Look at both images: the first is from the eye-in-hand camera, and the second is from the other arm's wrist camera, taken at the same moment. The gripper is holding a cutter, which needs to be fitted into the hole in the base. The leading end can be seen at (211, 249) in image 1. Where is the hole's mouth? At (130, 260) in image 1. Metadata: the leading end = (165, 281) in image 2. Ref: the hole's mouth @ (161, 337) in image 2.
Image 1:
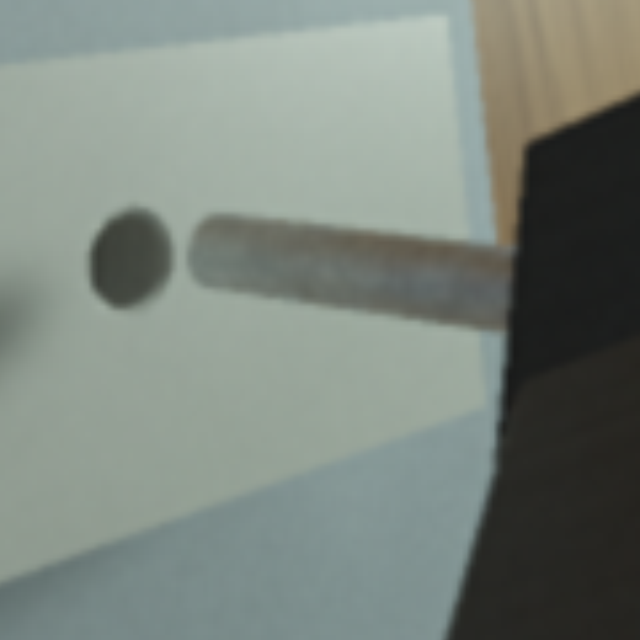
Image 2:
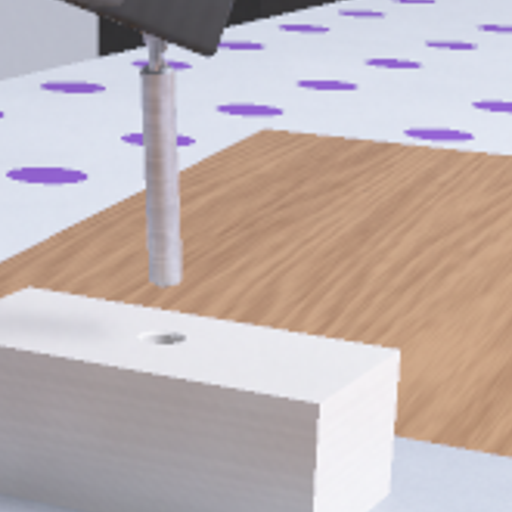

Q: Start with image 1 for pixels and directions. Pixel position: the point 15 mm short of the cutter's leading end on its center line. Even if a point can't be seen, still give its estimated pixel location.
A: (390, 273)
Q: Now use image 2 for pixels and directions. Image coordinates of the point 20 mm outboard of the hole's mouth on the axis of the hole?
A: (165, 184)
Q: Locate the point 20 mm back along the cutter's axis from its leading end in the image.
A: (159, 129)
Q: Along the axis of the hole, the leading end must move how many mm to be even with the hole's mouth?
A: 7.4 mm
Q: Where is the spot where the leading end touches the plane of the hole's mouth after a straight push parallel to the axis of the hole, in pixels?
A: (164, 337)
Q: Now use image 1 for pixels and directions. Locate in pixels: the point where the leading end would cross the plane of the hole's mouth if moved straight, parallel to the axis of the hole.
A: (133, 254)
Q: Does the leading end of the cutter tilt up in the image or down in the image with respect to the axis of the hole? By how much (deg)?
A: up, 7°
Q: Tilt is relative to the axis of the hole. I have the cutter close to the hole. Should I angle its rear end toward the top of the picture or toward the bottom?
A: Top
